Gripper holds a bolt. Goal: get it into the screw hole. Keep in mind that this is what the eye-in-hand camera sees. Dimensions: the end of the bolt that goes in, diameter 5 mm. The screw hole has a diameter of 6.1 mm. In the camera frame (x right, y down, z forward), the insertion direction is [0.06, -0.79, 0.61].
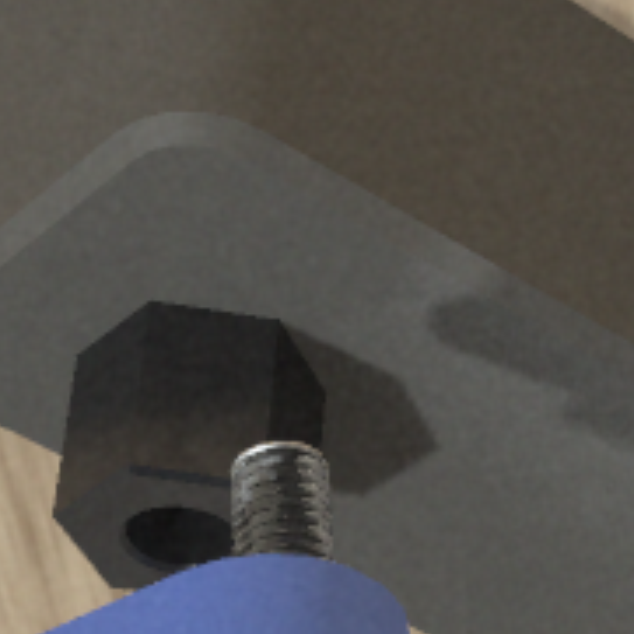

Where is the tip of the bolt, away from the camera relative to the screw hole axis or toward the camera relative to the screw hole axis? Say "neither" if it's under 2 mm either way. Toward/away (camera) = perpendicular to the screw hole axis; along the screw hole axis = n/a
Toward
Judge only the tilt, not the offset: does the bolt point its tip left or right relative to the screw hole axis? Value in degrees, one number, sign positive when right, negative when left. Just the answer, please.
-7
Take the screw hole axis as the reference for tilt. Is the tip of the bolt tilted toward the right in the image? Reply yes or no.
no
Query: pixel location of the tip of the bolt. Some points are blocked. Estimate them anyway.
(279, 467)
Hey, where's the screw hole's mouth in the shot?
(181, 541)
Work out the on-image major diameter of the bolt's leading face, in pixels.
97 px
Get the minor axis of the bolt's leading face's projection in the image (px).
57 px
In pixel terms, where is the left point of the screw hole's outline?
(125, 535)
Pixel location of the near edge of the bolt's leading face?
(283, 438)
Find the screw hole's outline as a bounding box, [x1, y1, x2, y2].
[125, 510, 237, 571]
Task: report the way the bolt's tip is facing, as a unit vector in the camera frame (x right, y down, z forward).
[-0.06, -0.77, 0.64]
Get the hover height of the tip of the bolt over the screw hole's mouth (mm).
3.3 mm
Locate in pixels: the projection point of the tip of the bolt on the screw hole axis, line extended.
(174, 594)
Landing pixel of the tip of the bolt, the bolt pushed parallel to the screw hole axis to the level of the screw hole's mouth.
(285, 413)
